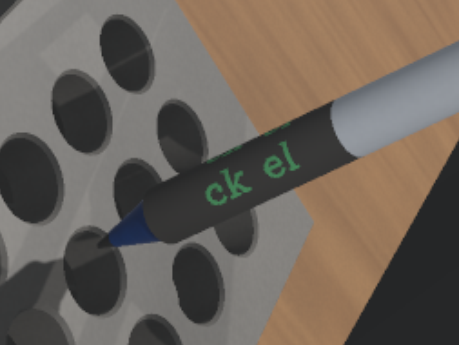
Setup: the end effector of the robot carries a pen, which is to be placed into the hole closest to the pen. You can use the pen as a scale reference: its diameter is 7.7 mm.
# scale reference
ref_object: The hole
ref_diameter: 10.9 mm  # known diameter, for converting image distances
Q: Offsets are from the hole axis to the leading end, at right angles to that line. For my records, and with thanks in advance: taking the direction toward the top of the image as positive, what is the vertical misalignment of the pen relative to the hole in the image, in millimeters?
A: +3.0 mm
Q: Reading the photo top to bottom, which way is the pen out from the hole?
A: Toward the top
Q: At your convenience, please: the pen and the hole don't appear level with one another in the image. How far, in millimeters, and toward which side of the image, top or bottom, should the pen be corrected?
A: Toward the bottom, 3.0 mm
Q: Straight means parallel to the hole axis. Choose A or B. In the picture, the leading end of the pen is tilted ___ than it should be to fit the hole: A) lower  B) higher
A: A
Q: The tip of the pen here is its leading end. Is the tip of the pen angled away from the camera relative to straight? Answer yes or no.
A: yes
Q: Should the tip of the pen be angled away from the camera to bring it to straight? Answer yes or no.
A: no
